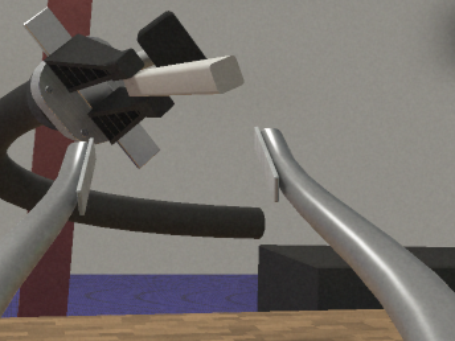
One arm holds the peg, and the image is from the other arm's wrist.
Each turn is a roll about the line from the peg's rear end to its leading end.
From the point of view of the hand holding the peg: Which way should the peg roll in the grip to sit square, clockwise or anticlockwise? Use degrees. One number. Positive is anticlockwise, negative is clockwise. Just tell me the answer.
-18
